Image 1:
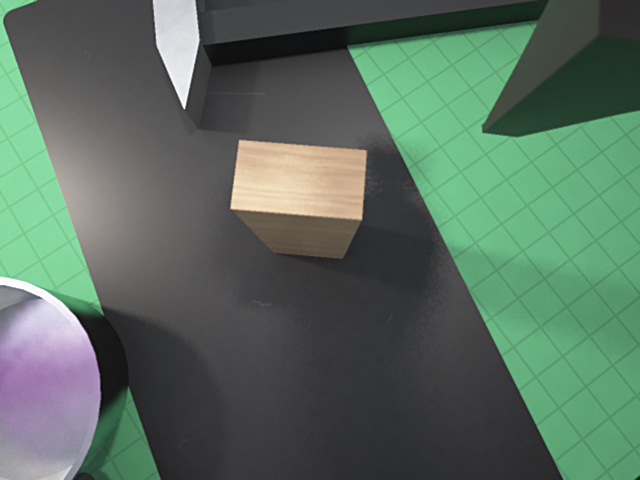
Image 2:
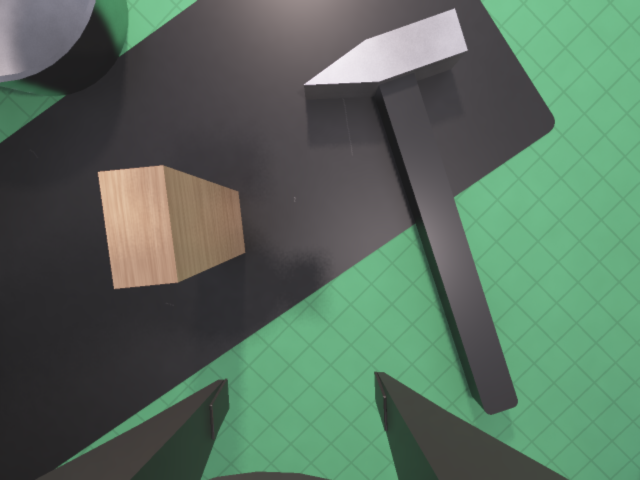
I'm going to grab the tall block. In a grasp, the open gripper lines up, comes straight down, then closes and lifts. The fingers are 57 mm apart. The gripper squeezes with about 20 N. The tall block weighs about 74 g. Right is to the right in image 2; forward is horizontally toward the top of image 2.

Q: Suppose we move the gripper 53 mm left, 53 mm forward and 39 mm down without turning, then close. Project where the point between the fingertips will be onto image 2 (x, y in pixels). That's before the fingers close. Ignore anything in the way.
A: [199, 247]

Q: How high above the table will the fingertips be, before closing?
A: 75 mm

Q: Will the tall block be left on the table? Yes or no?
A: No

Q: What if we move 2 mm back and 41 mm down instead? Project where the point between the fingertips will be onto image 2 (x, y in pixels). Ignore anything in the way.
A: [306, 353]

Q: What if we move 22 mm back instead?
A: [301, 443]

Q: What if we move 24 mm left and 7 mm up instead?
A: [236, 398]

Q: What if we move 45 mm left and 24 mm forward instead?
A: [184, 330]
